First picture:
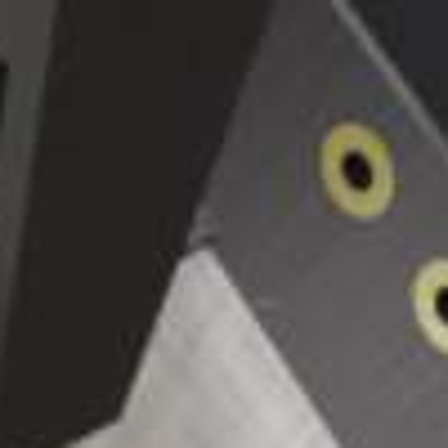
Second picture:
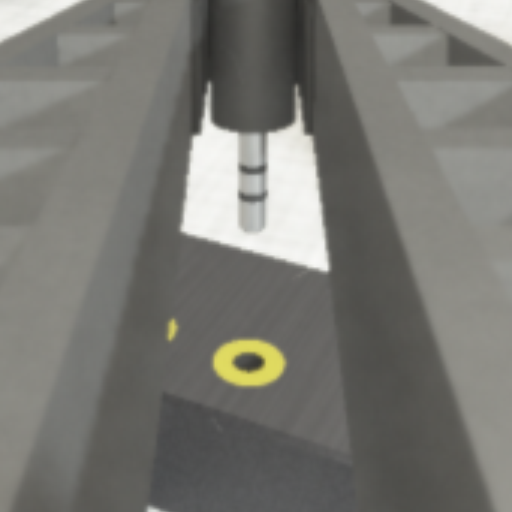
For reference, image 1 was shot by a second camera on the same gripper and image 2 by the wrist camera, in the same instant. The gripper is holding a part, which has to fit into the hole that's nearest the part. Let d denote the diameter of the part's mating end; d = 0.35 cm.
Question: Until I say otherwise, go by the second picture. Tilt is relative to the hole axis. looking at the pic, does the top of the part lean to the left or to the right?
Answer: left

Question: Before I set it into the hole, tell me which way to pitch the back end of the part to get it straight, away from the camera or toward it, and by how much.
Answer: Toward the camera by 6°

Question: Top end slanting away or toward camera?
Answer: away
